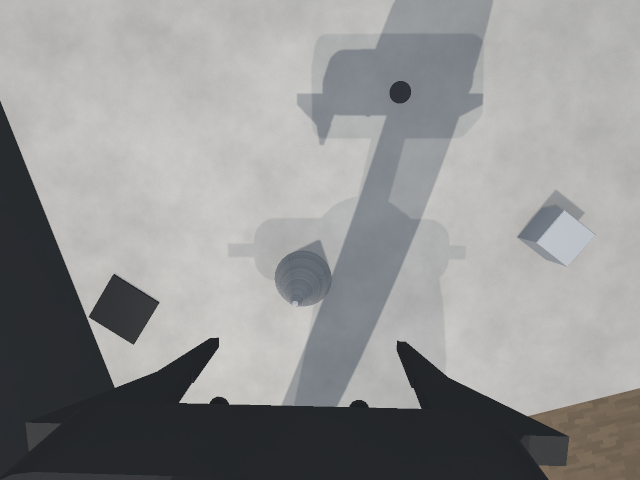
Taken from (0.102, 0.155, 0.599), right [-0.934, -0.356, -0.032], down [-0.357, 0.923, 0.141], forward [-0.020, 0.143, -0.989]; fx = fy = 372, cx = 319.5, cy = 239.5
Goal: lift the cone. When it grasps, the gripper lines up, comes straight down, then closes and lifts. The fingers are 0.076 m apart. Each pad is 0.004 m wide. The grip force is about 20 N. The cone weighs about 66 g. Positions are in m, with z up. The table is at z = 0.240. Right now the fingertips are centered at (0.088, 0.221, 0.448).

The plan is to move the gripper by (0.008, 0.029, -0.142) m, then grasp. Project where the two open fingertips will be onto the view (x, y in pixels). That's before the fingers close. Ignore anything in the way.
(250, 298) and (343, 300)

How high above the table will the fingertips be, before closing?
0.066 m

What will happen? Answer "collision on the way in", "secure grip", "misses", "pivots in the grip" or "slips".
secure grip
